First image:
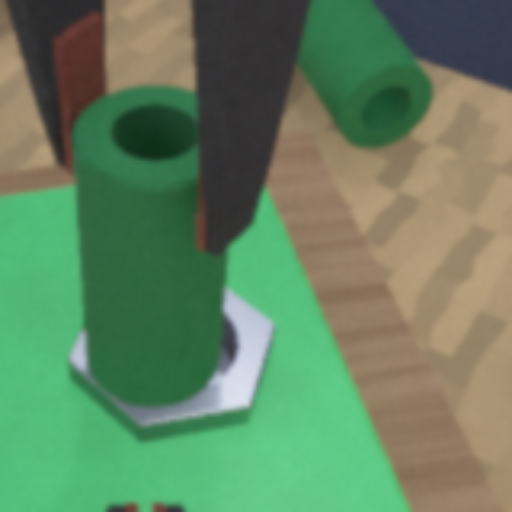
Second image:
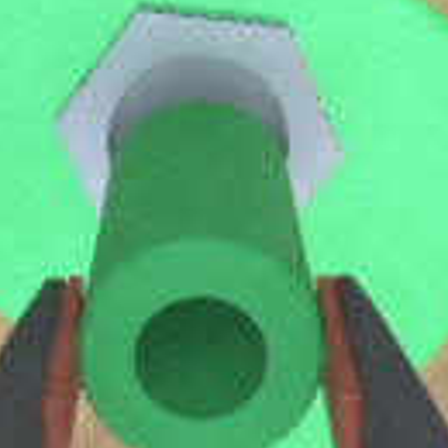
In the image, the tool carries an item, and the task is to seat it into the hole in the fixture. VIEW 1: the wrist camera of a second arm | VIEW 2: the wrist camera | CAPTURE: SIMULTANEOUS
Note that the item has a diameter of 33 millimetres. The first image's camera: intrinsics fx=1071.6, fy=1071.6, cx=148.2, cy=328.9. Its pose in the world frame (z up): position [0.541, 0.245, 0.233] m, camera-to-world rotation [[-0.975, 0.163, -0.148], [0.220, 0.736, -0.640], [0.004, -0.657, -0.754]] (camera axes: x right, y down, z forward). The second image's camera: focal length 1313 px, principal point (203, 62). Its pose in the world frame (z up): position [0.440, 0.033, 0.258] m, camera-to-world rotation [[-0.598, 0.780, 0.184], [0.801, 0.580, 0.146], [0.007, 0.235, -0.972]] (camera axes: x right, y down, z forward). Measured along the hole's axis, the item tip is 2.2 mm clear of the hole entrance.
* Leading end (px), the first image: (152, 354)
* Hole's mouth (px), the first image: (173, 341)
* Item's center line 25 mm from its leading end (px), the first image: (153, 284)
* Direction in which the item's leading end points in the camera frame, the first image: [0.00, 0.66, 0.75]
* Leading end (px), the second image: (198, 187)
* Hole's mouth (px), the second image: (198, 142)
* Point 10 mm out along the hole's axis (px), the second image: (198, 158)
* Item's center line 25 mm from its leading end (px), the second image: (199, 237)
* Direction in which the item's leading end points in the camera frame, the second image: [-0.01, -0.23, 0.97]
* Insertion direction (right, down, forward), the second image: [-0.01, -0.23, 0.97]
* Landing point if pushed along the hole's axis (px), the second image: (198, 183)
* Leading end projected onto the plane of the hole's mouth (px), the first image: (152, 359)
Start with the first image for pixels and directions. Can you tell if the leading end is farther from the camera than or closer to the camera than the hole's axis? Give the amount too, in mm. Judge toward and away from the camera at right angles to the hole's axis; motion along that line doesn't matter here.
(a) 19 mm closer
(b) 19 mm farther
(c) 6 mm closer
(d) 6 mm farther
c
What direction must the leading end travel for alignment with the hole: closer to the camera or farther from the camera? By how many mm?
6 mm farther
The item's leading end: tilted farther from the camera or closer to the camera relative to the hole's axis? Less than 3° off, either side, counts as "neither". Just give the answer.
neither
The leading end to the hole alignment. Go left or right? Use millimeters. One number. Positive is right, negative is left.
5
